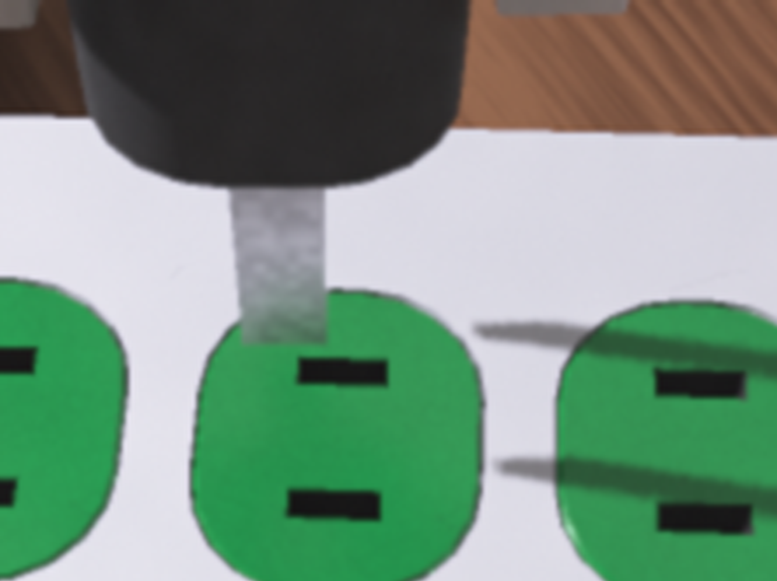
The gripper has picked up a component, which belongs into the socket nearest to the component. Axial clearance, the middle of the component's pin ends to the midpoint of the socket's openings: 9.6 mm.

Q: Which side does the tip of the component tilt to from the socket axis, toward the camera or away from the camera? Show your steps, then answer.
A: If it were straight, the component would be seen about 42° from end-on
It's seen about 44° from end-on
Its rear end leans 44 - 42 = 2° away from the camera, so its tip points toward the camera
So: Toward

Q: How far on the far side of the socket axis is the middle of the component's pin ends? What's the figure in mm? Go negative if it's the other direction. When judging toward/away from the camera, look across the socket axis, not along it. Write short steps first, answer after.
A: Tip at [285, 274], socket at [338, 437]
Gap along the axis ≈ 9.6 mm
Pushed straight in, it lands at [292, 356]
Its miss has a component of 83.1 px away from the camera
Scale that way ≈ 10.22 px/mm
Offset = 83.1 / 10.22 = 8.1 mm
So: 8.1

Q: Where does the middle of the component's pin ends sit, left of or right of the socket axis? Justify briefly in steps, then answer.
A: Tip at [285, 274], socket at [338, 437]
Gap along the axis ≈ 9.6 mm
Pushed straight in, it lands at [292, 356]
Its miss has a component of 40.4 px left
Scale that way ≈ 12.12 px/mm
Offset = 40.4 / 12.12 = 3.3 mm
So: Left

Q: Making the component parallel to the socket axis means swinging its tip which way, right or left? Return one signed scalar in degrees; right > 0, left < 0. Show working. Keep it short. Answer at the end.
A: Tip at [285, 274]
20 mm back along its center line: [274, 31]
If it were straight, that would be at [265, 43]
The difference has a component of 9.7 px right
At about 15.98 px/mm, that's 9.7 / 15.98 = 0.6 mm
Its rear end leans asin(0.6 / 20) = 2° that way, so its tip points left
So: 2

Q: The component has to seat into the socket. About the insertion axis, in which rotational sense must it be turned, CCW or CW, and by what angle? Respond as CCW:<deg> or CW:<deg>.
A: CW:4

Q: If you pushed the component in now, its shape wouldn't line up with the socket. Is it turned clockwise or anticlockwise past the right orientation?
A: It's turned anticlockwise past it.

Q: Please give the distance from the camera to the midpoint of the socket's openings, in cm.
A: 11.4 cm
